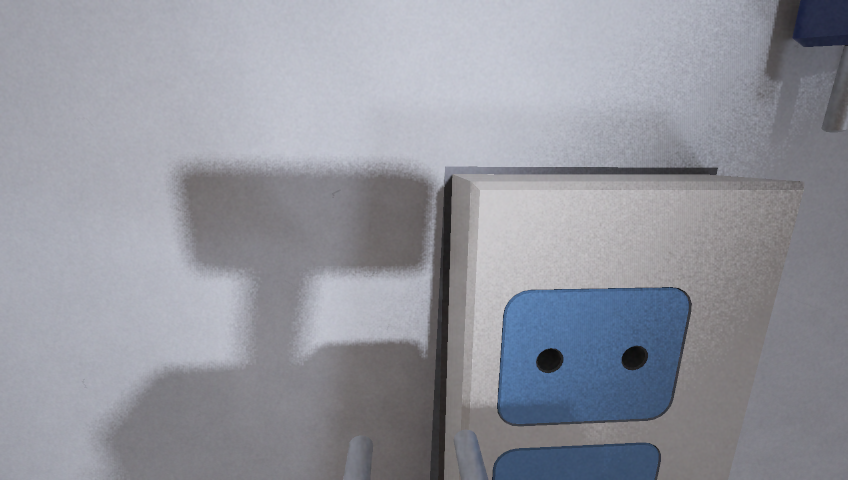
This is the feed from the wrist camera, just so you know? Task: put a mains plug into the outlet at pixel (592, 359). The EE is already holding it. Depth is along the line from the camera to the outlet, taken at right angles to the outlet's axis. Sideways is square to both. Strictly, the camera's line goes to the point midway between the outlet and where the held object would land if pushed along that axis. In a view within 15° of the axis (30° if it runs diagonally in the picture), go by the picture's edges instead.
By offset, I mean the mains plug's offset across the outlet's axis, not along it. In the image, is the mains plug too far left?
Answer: Yes

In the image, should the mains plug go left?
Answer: No

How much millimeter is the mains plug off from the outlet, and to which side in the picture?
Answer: 39.0 mm to the left
